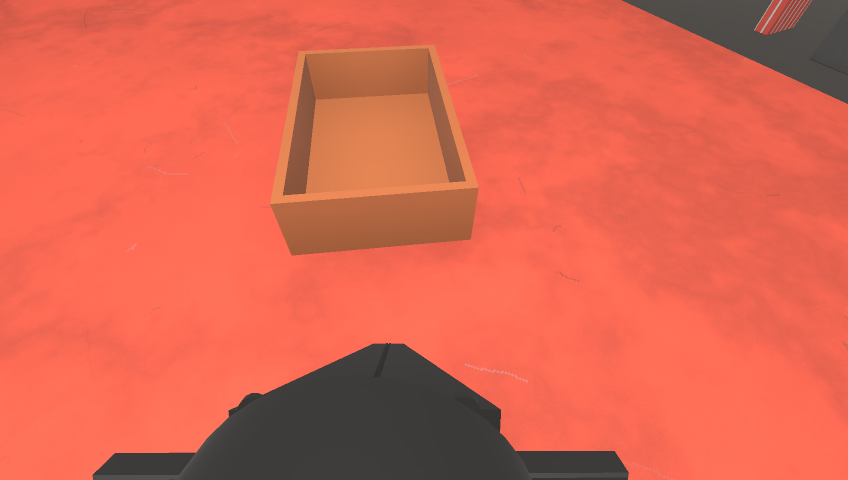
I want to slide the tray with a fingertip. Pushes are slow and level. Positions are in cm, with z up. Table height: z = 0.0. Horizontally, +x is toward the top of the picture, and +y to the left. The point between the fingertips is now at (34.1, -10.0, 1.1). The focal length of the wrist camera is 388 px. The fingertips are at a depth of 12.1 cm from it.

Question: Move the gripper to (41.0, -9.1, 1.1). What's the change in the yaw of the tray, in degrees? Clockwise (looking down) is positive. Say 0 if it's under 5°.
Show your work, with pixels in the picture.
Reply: The push goes from (388, 359) to (378, 203).
In the picture, it goes mostly up.
The center of mass is at (374, 141).
The push's line passes through the center of mass.
Pushing up, through the center of mass, slides it with almost no turn.
Answer: 0

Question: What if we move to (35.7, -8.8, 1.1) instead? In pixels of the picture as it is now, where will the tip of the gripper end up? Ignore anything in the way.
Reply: (355, 313)

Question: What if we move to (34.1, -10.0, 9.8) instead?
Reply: (349, 106)
